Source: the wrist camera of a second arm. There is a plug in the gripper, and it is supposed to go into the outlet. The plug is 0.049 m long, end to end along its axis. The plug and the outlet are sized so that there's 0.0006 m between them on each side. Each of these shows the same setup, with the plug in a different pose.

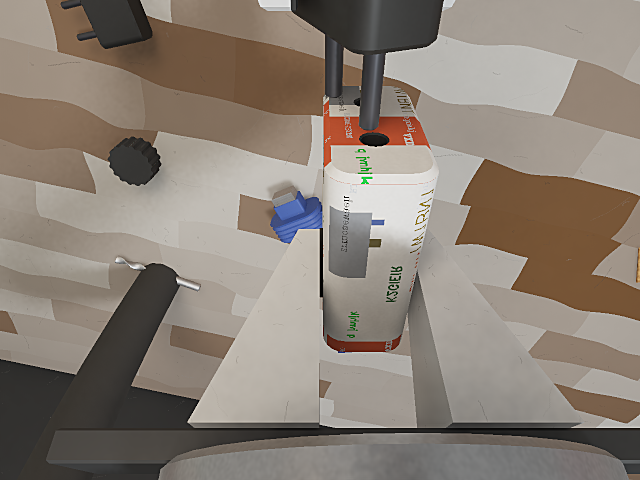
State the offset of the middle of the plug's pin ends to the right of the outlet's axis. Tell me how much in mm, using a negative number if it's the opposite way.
-4.9
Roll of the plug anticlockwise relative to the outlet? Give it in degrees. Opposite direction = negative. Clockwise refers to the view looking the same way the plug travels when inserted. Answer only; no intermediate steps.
23
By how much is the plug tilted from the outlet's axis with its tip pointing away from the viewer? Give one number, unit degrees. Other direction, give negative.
0
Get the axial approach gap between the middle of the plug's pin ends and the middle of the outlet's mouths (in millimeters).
0.2

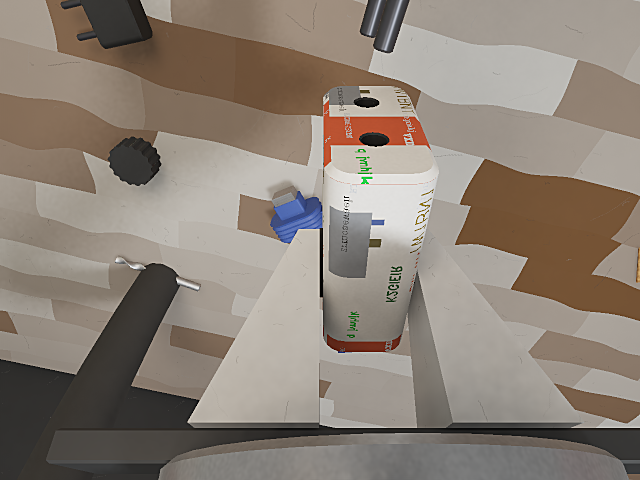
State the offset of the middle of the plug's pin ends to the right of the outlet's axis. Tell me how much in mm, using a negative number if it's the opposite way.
-0.6
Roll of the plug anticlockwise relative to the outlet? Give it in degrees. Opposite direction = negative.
3
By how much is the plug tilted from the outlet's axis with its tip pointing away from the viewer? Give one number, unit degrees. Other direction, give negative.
-9
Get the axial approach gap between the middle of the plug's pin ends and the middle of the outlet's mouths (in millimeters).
13.3

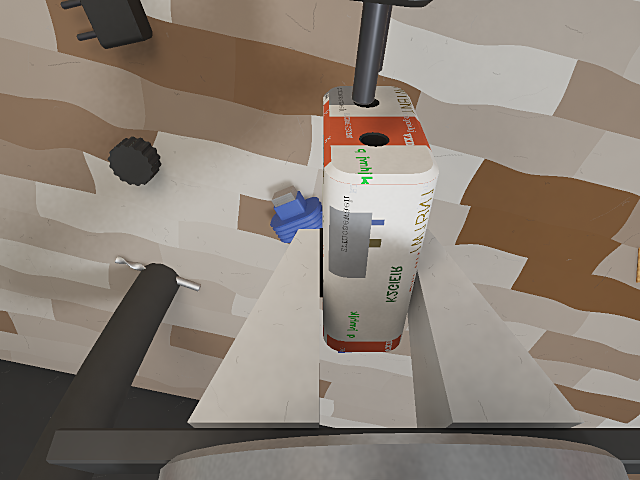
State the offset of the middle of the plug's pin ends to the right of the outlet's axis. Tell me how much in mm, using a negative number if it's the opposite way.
-1.1
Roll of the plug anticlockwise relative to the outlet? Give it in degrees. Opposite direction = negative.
-11
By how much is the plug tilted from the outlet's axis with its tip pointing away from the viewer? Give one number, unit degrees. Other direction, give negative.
-2
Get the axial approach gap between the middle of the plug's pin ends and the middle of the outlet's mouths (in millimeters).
8.5

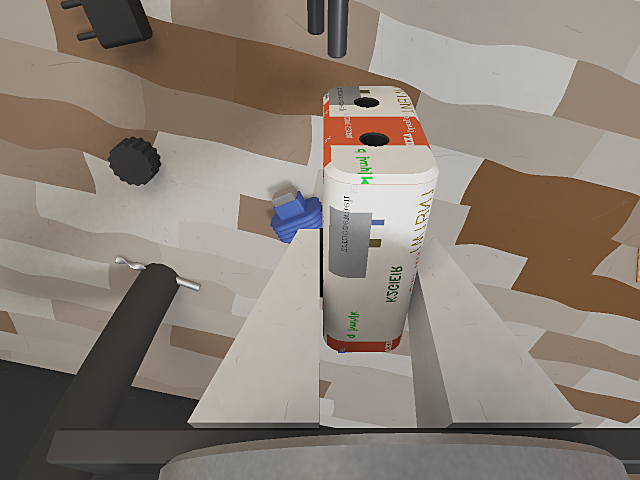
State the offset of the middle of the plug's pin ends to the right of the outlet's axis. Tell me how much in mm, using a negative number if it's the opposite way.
-11.3
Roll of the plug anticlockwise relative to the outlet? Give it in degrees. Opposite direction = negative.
15
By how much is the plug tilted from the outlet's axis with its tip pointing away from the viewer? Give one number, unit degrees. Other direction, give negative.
0
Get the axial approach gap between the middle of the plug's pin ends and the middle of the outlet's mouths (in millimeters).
11.0

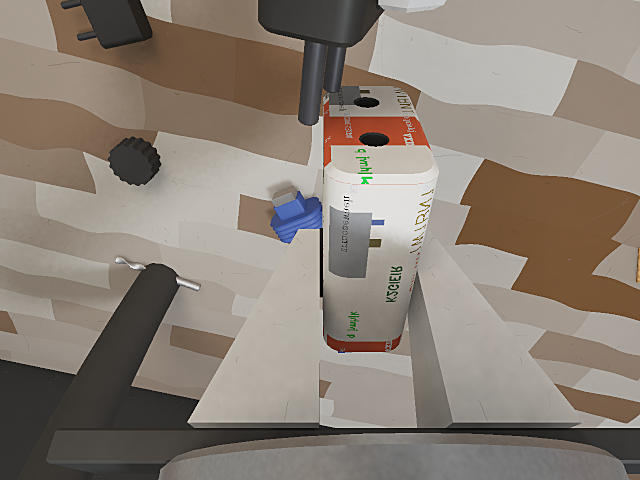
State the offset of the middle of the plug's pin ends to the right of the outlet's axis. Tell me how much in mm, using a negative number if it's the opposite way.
-11.4
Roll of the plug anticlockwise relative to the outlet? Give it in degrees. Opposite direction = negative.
-16
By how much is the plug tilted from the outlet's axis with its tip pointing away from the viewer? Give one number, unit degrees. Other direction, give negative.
0
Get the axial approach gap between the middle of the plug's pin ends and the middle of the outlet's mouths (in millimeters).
2.8

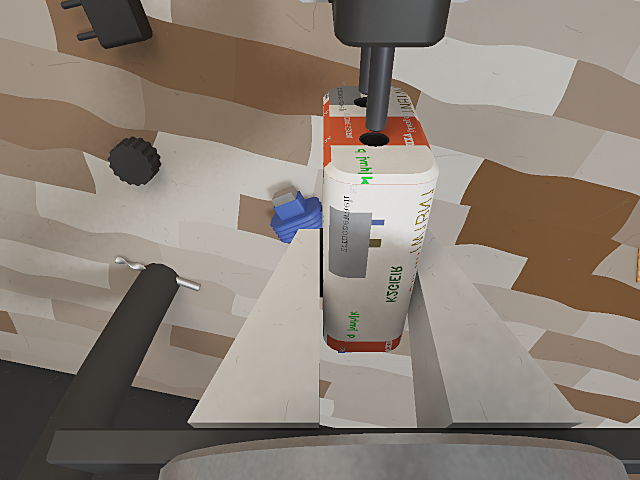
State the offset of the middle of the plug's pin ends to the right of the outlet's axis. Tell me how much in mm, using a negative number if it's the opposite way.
0.0
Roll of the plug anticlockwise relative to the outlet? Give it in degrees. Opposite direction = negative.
0
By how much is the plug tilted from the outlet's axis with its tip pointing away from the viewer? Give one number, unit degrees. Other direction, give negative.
0
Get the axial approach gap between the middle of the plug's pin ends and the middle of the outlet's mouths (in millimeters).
2.5

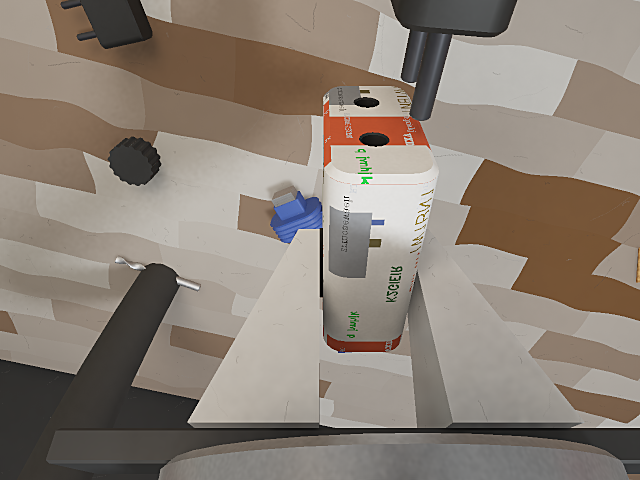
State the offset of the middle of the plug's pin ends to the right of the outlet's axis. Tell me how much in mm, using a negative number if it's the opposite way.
9.1
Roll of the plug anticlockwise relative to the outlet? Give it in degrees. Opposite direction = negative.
-3
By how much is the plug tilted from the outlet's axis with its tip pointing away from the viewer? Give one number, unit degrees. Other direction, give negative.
1
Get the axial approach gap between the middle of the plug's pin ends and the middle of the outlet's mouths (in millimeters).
5.0

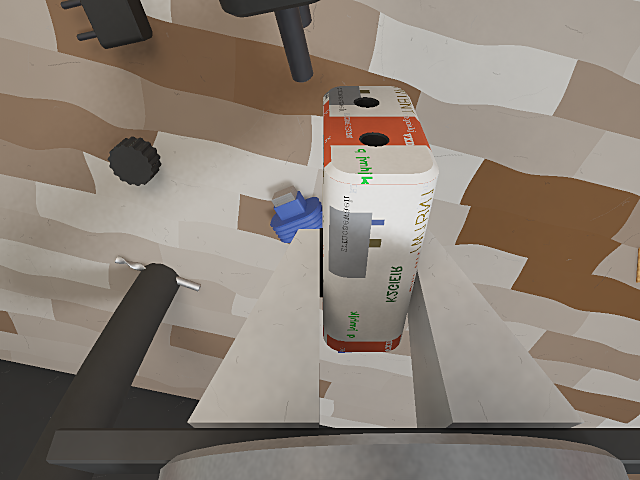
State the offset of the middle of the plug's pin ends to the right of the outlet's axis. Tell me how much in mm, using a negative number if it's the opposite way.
-15.3
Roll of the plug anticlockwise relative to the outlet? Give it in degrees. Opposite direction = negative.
0
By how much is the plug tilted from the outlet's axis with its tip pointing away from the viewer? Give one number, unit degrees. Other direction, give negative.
17
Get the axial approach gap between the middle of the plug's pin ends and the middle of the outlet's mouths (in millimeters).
13.8
